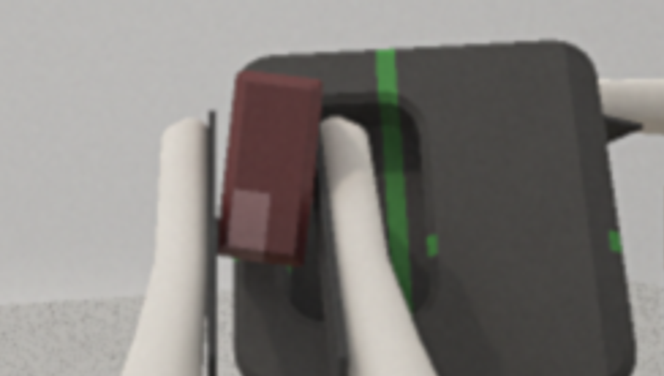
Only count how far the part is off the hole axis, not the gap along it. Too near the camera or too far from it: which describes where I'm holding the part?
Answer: Too far from it.
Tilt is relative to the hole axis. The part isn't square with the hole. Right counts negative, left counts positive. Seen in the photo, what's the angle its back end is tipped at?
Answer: -4°
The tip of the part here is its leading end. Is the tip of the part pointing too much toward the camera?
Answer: No
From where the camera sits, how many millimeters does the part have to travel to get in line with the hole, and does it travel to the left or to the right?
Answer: 7.4 mm, to the right
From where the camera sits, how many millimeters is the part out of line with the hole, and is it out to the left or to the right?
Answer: 7.4 mm, to the left
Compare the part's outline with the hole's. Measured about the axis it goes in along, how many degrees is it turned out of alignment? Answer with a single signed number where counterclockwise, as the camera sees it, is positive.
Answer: -8 degrees
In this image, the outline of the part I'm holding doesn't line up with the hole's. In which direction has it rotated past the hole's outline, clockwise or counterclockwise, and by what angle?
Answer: Clockwise, 8°.
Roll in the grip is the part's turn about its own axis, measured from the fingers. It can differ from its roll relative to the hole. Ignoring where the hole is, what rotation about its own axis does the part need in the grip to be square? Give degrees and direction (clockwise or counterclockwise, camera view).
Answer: 7° counterclockwise
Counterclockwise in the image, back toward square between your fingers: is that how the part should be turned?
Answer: Yes
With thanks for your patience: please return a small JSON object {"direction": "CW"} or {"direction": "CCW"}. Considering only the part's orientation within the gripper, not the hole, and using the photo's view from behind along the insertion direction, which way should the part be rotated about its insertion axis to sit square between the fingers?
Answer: {"direction": "CCW"}
